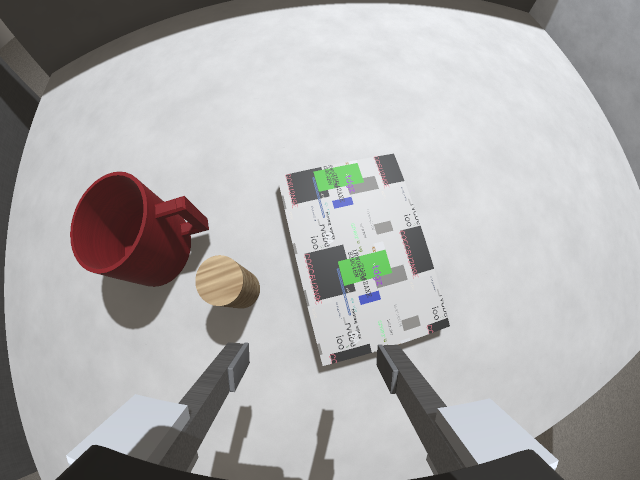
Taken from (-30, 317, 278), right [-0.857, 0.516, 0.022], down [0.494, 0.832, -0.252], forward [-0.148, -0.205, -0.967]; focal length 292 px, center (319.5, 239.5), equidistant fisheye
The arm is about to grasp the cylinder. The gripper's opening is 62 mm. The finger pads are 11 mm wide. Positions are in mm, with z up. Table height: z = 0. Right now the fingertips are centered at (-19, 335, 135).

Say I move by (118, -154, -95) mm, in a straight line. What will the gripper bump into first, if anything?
The mug

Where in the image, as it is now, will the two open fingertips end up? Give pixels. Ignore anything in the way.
(104, 249) and (152, 251)

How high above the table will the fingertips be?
40 mm

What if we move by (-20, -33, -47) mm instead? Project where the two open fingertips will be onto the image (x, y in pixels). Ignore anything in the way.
(265, 285) and (360, 286)

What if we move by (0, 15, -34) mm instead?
(274, 367) and (377, 367)

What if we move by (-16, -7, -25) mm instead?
(275, 323) and (384, 323)

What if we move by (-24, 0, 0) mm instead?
(292, 329) and (416, 327)

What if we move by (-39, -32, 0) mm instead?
(284, 259) and (406, 260)

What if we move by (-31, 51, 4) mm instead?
(358, 409) and (473, 395)

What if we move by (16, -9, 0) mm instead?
(213, 352) and (338, 357)
